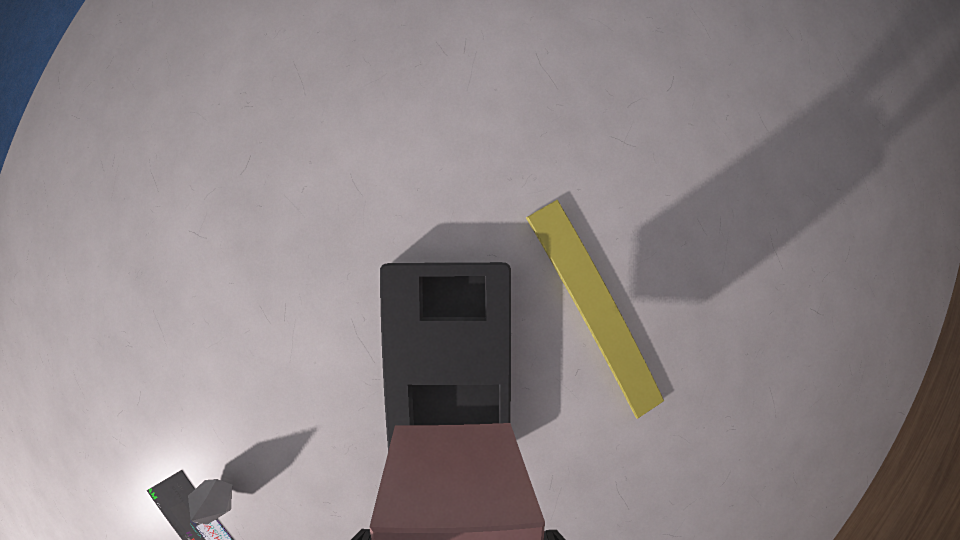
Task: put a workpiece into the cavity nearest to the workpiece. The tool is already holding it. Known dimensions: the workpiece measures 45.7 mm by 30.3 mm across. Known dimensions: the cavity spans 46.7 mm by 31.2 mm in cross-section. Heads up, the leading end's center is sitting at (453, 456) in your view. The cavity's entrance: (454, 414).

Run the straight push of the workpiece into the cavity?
Not yet. Swing the workpiece's tail end 3.7° to the left and 2.7° nearer to the camera, pivoting on its leading end. Move the workpiece 2 mm to the left and 2 mm nearer to the camera. Then push it straight in.
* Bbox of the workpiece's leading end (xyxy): [397, 424, 507, 484]
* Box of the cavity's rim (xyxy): [407, 384, 500, 441]
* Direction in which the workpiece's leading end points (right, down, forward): [-0.08, -0.08, 0.99]
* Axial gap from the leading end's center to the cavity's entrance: 45 mm
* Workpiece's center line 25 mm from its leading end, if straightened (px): (450, 486)
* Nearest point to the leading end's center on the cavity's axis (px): (450, 452)
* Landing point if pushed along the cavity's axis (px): (457, 417)
